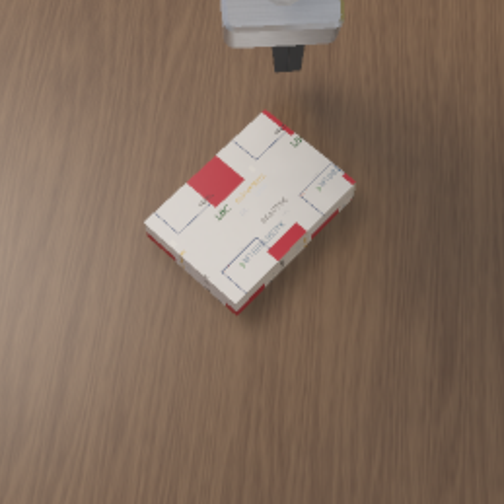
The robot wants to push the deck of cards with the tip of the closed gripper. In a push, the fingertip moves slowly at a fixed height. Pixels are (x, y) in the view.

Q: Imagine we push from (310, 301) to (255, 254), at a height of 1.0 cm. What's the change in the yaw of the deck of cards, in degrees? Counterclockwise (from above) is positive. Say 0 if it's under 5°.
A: -16
